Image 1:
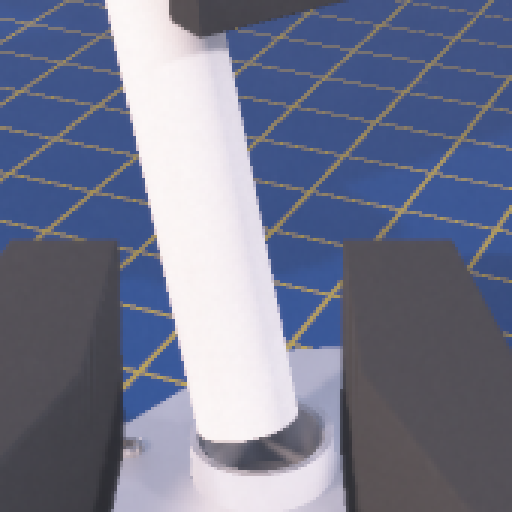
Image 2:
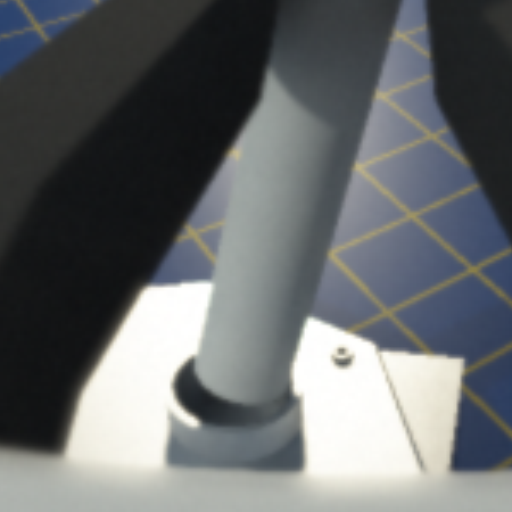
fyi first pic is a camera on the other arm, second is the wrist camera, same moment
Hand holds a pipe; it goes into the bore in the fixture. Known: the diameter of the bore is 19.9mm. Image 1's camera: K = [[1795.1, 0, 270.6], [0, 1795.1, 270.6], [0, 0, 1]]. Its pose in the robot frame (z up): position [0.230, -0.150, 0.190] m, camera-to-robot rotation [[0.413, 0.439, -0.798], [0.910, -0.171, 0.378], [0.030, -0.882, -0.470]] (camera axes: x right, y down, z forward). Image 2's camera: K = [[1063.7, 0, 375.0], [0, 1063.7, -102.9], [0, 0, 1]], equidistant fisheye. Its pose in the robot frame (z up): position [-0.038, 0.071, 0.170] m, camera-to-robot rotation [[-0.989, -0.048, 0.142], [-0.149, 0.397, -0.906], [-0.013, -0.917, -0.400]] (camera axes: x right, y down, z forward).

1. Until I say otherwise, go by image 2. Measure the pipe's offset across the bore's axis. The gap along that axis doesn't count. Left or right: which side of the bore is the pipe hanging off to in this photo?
right
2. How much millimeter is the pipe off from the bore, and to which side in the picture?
2 mm to the right
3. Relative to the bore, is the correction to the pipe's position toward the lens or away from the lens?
Toward the lens
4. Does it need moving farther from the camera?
No.
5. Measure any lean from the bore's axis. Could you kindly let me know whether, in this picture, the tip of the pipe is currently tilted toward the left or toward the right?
The tip is tilted toward the left.
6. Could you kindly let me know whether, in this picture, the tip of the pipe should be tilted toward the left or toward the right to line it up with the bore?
The tip should be tilted toward the right.
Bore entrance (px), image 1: (261,432)
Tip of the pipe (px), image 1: (247,419)
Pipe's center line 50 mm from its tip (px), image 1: (188,127)
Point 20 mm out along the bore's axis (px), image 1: (255,329)
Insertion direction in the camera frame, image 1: [0.05, 0.86, 0.50]
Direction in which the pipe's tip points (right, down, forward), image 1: [0.18, 0.93, 0.31]
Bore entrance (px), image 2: (232,383)
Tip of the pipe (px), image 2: (242,368)
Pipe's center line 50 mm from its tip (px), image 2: (304,132)
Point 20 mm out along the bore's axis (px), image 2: (223,296)
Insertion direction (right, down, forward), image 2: [0.00, 0.95, 0.32]
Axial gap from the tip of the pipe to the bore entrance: 2 mm
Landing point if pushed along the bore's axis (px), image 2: (243,377)
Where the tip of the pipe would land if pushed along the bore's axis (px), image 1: (248,430)
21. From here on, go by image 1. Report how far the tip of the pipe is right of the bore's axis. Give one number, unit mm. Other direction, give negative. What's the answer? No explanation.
-2
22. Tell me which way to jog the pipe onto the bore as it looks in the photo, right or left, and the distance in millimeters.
Right, 2 millimeters
